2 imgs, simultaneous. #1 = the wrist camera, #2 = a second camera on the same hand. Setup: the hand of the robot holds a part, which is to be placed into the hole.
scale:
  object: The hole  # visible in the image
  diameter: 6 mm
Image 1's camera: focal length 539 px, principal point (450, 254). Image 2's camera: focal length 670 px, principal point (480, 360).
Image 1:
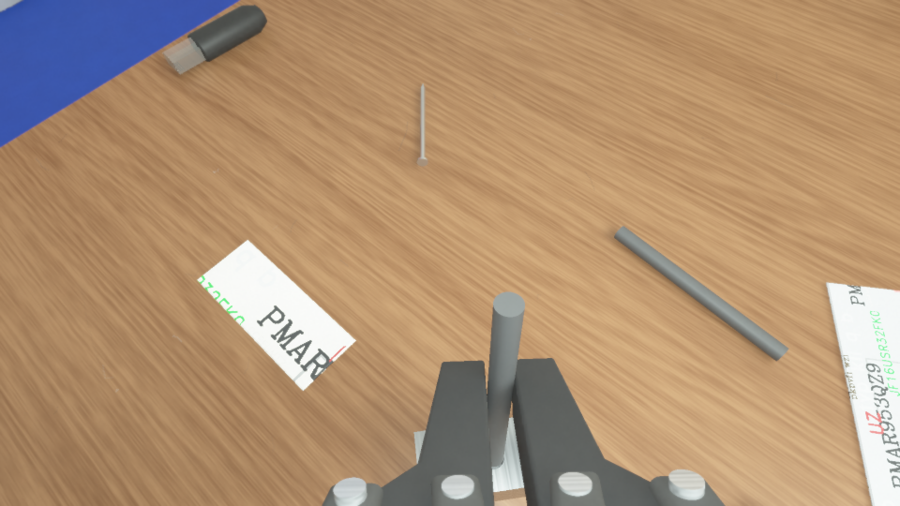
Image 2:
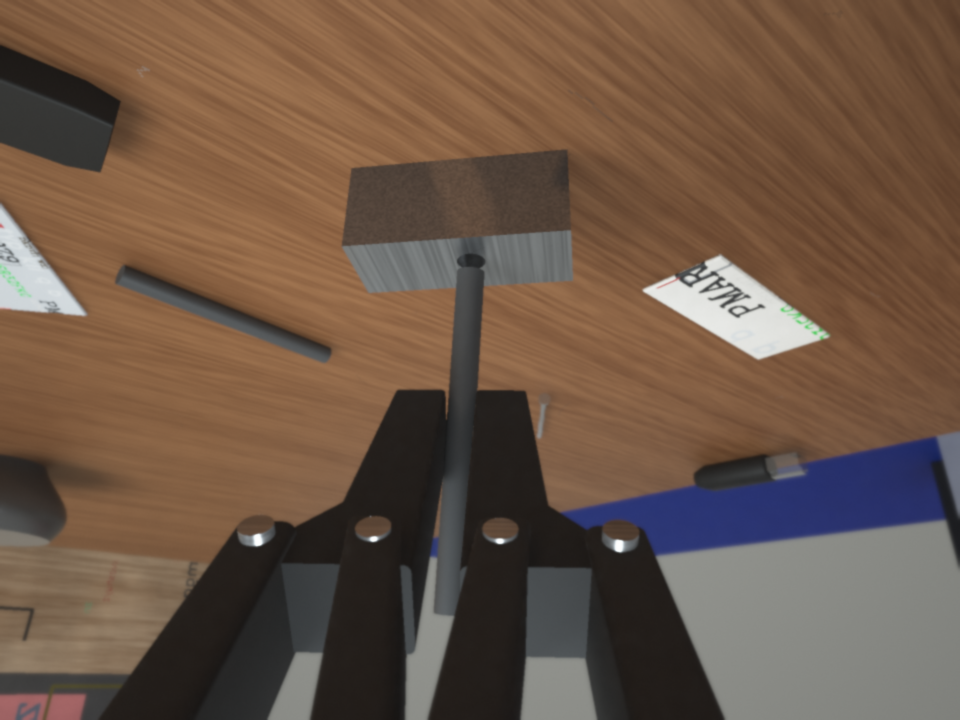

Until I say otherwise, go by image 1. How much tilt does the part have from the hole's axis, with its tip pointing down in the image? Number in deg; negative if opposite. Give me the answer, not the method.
+12
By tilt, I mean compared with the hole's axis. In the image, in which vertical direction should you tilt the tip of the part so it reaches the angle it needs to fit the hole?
Up
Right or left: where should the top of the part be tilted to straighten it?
left
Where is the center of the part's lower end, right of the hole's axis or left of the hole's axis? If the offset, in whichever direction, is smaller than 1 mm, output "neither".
neither
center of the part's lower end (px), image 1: (493, 456)
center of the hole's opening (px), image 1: (492, 457)
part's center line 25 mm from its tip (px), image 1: (497, 413)
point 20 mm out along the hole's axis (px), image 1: (493, 441)
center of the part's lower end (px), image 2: (470, 271)
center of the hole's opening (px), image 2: (471, 261)
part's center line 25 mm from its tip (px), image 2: (463, 390)
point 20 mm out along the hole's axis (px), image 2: (468, 347)
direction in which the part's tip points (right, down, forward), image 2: [0.06, -0.97, 0.22]
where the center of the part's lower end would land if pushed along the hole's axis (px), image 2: (471, 261)
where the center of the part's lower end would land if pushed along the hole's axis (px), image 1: (492, 458)
